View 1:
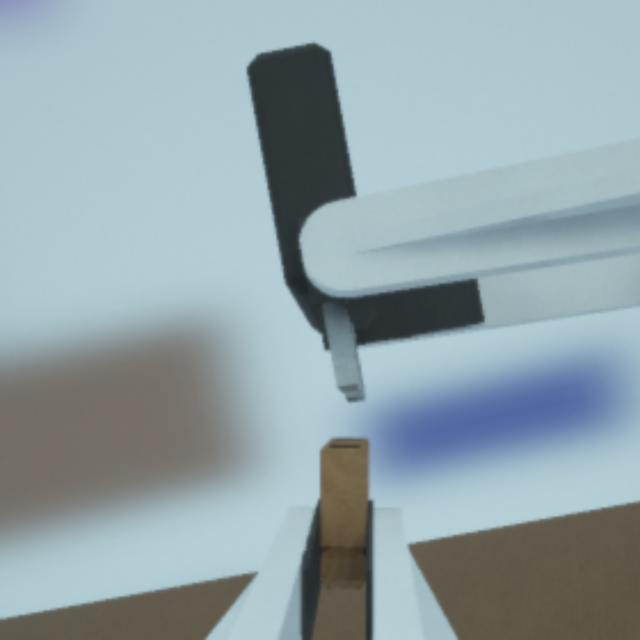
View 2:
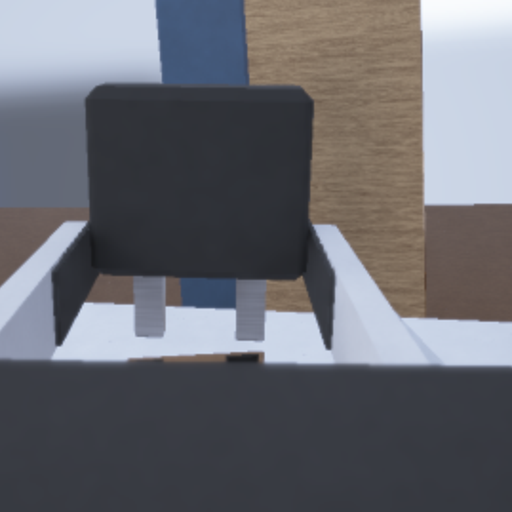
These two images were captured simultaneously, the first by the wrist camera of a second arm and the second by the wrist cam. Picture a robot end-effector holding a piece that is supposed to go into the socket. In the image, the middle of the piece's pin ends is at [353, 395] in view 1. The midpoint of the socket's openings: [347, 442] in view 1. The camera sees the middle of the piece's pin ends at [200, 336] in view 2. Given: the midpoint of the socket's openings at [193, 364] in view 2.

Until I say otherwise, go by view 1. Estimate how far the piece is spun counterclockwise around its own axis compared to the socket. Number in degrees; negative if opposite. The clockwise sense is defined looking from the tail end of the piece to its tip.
-1
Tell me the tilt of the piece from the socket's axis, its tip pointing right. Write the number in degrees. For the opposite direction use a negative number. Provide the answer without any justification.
11
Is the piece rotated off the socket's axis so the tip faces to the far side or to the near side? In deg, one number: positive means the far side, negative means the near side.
-6
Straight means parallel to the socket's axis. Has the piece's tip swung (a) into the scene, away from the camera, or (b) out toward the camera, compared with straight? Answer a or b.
b
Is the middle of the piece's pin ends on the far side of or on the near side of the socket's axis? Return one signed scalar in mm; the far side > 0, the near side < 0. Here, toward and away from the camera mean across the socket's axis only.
2
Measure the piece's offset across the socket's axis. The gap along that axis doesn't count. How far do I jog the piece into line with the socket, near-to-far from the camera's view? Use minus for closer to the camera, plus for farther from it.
-2 mm
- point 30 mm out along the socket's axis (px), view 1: [348, 275]
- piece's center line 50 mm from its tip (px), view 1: [305, 129]
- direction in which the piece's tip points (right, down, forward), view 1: [0.18, 0.98, 0.01]
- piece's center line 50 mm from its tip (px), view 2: [200, 108]
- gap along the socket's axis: 9 mm
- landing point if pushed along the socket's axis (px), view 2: [203, 367]
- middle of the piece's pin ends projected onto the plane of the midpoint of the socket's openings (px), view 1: [353, 441]
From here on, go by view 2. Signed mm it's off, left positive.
-2 mm
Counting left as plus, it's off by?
-2 mm
